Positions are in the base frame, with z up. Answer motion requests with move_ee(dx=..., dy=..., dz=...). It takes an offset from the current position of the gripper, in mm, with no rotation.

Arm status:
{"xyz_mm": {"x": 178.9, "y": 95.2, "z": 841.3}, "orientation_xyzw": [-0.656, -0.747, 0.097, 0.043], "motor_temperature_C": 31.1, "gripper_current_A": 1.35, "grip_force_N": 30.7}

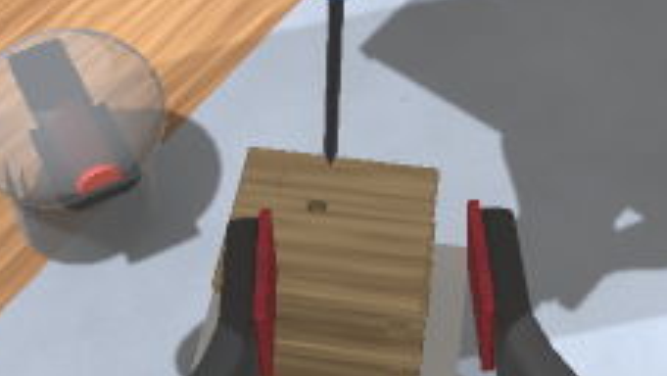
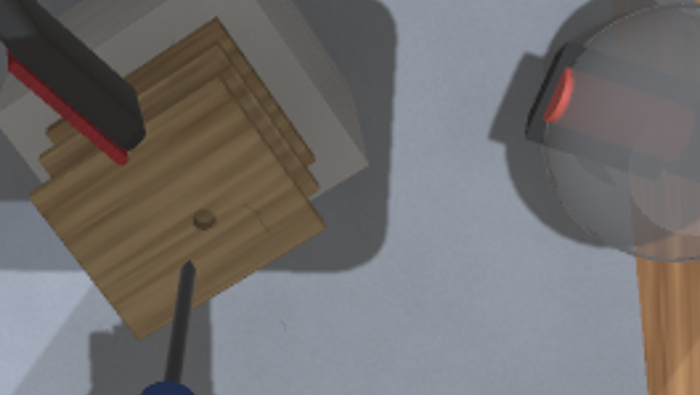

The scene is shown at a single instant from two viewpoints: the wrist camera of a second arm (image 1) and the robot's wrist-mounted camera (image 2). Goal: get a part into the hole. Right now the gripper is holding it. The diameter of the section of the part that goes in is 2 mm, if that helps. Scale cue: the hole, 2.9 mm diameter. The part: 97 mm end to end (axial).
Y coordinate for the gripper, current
95.2
